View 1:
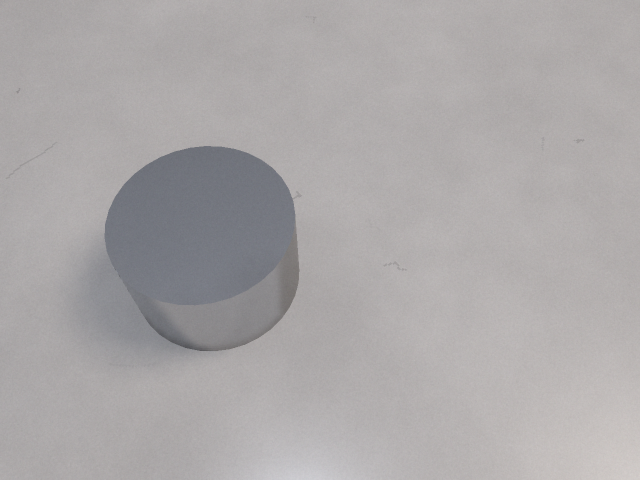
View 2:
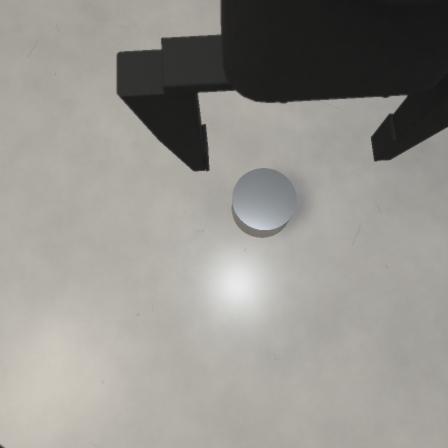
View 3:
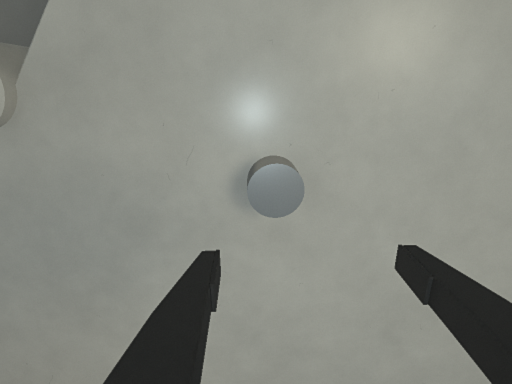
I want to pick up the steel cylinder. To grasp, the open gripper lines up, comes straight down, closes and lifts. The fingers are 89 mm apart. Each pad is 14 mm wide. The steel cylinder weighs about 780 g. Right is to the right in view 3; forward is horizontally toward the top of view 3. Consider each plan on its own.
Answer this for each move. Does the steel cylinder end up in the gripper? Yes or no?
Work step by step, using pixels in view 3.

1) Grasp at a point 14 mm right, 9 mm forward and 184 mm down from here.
Open fingertips: (247, 158) and (330, 156)
Their height above the table: 15 mm
Way in: clear.
The fingers overlap it by 21 mm from their tips.
They only catch its edge, so the first finger pushes it aside.
Answer: No

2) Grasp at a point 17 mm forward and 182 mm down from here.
Open fingertips: (233, 151) and (317, 149)
Their height above the table: 17 mm
Way in: clear.
Between the pads: nothing. They close 2 mm to the side of it.
Answer: No

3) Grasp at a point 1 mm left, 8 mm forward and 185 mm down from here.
Open fingertips: (233, 158) and (316, 157)
Their height above the table: 14 mm
Way in: clear.
The fingers overlap it by 22 mm from their tips.
They meet a corner or a slope.
That's too steep for friction to hold.
Answer: No

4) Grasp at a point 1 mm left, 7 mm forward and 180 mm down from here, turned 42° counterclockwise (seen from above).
Open fingertips: (244, 187) and (307, 131)
Their height above the table: 19 mm
Way in: a finger hits the steel cylinder at (248, 197).
Answer: No

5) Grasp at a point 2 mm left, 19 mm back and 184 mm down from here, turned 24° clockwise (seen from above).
Open fingertips: (235, 167) and (309, 197)
Their height above the table: 15 mm
Way in: clear.
The fingers overlap it by 21 mm from their tips.
Width at the pads: 59 mm
Once gripped, the pads press on it head-on.
Weight: about 780 g
Center of mass: (274, 186), 3 mm horizontally from the middle of where it's gripped
The pads can hold that.
Answer: Yes

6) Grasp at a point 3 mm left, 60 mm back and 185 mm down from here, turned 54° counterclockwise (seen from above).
Open fingertips: (249, 244) and (296, 186)
Their height above the table: 14 mm
Way in: a finger hits the steel cylinder at (295, 188).
Answer: No

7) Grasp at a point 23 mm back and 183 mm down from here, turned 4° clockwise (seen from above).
Open fingertips: (234, 184) and (315, 187)
Their height above the table: 16 mm
Way in: clear.
The fingers overlap it by 20 mm from their tips.
Width at the pads: 59 mm
Once gripped, the pads press on it head-on.
Weight: about 780 g
Center of mass: (274, 186), 1 mm horizontally from the middle of where it's gripped
The pads can hold that.
Answer: Yes
